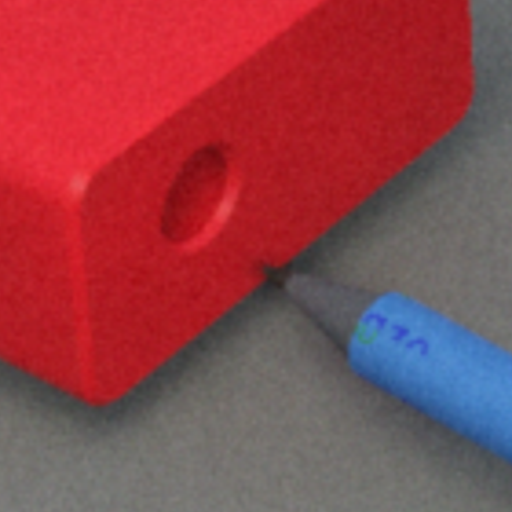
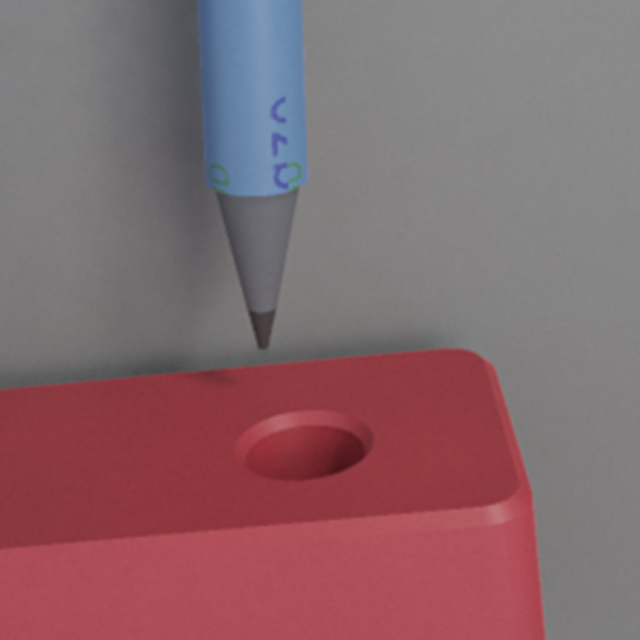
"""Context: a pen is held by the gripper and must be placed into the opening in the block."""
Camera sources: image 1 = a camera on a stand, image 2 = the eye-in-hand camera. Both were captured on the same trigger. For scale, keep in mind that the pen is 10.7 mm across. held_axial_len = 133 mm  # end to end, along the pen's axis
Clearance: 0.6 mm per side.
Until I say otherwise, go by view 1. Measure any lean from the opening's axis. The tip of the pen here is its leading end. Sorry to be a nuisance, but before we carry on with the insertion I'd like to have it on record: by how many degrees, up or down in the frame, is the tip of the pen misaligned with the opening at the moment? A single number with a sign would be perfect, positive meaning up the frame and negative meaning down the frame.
+3°
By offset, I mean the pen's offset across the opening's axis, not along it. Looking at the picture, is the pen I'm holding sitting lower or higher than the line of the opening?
lower
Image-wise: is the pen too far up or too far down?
Too far down
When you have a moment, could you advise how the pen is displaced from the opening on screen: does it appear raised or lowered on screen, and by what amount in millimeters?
Lowered, 4 mm
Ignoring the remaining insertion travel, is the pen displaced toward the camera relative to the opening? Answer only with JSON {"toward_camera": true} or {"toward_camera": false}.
{"toward_camera": false}
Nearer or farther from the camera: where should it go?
nearer
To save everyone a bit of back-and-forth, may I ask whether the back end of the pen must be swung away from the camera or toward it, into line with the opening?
Away
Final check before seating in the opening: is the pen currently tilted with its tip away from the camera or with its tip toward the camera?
It is tilted with its tip 2° away from the camera.
